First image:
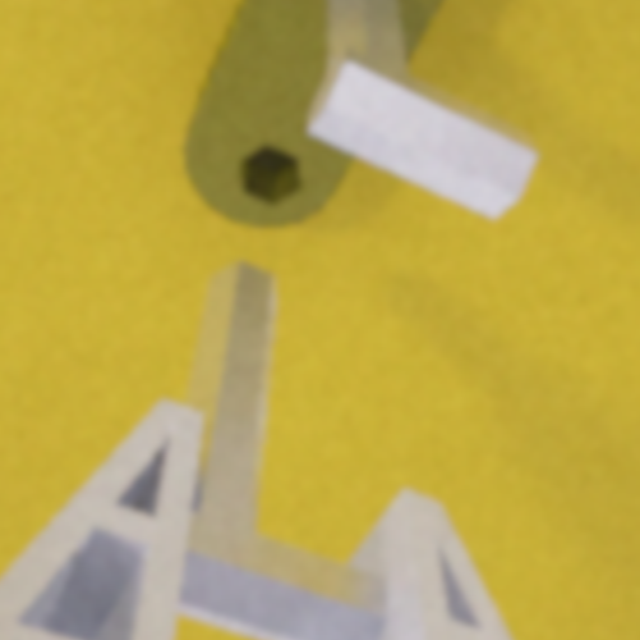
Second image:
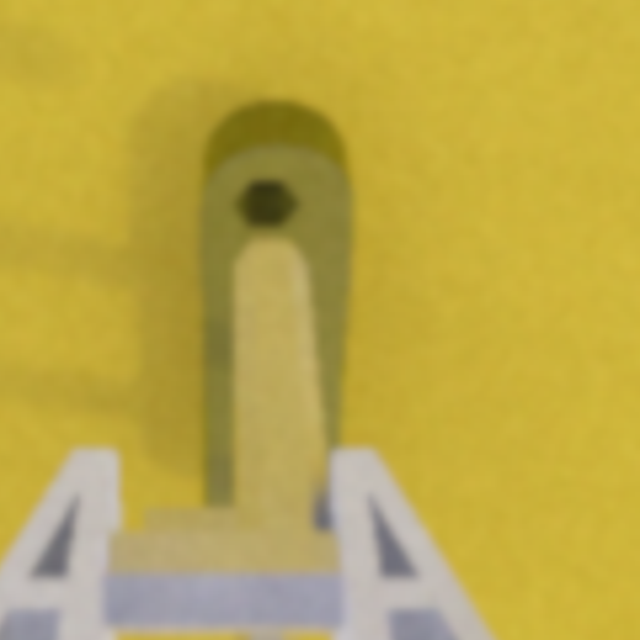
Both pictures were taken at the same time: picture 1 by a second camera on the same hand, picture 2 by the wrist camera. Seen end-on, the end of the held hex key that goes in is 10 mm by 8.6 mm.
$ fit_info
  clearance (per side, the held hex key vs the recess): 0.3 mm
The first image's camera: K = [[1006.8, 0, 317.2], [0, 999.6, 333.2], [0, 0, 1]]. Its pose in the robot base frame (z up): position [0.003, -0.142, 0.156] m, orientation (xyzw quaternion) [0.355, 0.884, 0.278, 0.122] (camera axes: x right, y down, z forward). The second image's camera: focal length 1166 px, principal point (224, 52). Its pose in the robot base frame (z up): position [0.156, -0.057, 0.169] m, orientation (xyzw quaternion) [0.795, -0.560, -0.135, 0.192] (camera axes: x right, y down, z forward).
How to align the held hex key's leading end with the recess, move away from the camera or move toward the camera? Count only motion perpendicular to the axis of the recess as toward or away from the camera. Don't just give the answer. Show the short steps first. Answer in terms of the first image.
The first image: leading end at (244, 288), recess at (270, 175)
The second image: leading end at (269, 262), recess at (266, 204)
Let g be the gap along the axis, d the offset away from the first image's camera, and s the offset to the right in the first image
s ≈ -1.6 mm
In the first image it looks 15.9 mm out along the axis: 0.45 g + 0.89 d + 0.01 s = 15.9
In the second image it looks 8.0 mm out along the axis: 0.57 g - 0.8 d + 0.2 s = 8.0
Solving: g = 23.2 mm, d = 6.1 mm
Final answer: Toward
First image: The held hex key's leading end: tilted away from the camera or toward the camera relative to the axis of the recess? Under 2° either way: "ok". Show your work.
If it were straight, the held hex key would be seen about 33° from end-on
It's seen about 33° from end-on
Its rear end leans 33 - 33 = 0°
Final answer: ok
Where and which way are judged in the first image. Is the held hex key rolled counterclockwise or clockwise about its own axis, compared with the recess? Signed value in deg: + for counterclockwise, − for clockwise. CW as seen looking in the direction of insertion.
0
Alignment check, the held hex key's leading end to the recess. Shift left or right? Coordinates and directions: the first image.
Right
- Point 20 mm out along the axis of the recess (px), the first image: (261, 240)
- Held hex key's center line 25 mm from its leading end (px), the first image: (227, 400)
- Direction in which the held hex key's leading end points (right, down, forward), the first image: [0.02, -0.57, 0.82]
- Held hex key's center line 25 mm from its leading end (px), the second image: (277, 392)
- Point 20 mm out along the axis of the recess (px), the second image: (271, 284)
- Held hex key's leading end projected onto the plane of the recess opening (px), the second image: (264, 171)
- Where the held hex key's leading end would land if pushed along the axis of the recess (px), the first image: (255, 209)
